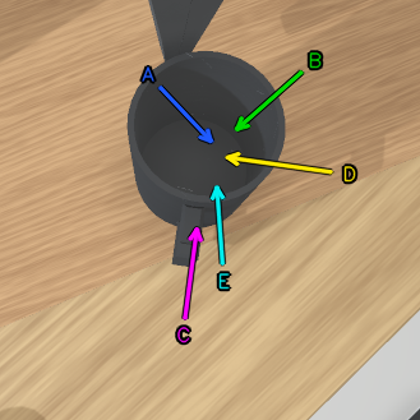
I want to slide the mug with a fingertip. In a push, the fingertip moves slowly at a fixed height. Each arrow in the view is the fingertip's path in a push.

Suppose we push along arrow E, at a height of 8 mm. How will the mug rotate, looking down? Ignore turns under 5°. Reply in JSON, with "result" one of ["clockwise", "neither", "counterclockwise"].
{"result": "counterclockwise"}
